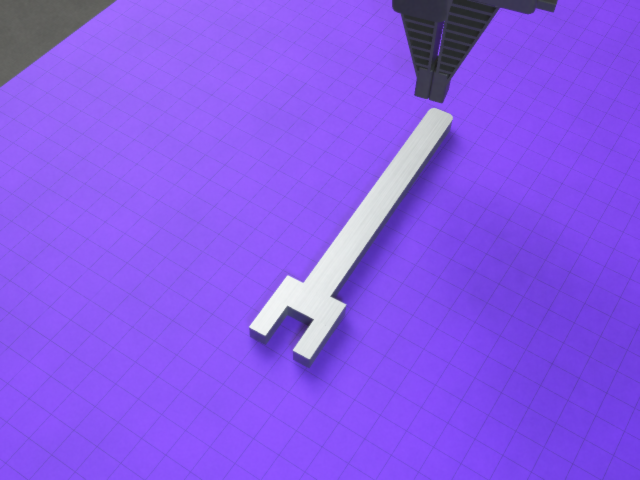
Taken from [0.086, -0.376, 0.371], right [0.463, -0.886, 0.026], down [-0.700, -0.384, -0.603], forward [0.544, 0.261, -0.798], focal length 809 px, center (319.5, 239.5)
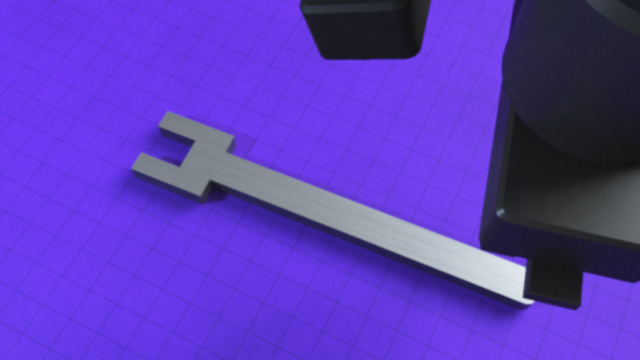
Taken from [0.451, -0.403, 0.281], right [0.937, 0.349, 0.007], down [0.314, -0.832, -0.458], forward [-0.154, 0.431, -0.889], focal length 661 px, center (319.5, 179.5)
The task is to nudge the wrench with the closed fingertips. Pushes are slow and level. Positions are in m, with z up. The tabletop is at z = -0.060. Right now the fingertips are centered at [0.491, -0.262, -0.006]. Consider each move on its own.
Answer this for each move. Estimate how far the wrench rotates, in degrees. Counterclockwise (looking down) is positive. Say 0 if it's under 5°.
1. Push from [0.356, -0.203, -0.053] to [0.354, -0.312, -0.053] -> 33
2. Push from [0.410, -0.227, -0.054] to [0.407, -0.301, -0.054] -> -30
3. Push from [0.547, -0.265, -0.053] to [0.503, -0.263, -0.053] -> 0
